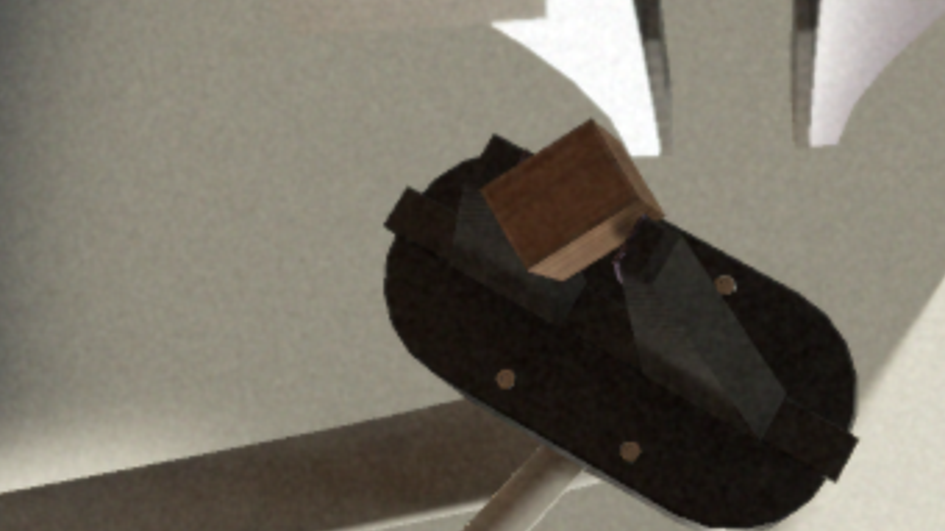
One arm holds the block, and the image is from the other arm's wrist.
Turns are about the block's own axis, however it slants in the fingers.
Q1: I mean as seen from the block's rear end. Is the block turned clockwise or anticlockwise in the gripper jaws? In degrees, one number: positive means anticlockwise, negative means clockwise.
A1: 30
